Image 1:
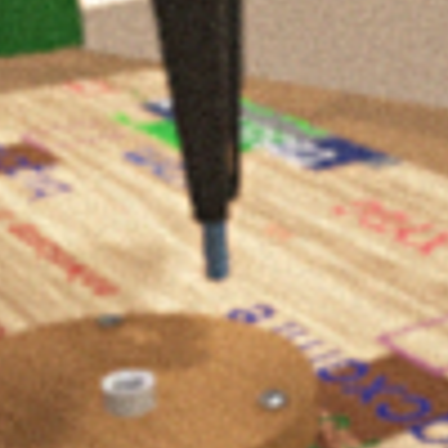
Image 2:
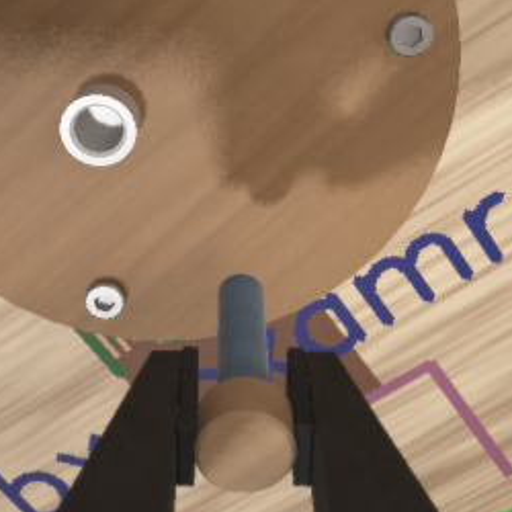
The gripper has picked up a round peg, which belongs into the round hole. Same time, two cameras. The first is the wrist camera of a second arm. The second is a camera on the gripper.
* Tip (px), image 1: [217, 277]
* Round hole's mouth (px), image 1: [128, 381]
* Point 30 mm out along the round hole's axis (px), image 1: [116, 251]
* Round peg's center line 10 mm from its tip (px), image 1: [214, 235]
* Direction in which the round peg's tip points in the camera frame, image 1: [0.04, 0.96, 0.29]
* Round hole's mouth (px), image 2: [98, 130]
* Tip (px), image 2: [240, 293]
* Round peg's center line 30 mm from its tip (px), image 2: [245, 449]
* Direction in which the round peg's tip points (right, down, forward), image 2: [-0.02, -0.34, 0.94]
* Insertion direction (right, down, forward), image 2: [-0.02, -0.34, 0.94]
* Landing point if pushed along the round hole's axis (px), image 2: [239, 239]
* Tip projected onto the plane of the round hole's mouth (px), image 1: [222, 341]

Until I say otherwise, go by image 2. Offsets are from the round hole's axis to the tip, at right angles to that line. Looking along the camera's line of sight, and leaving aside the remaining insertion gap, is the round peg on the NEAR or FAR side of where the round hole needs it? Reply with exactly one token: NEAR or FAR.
FAR

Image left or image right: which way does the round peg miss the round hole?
Image right

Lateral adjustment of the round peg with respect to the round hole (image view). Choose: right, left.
Left
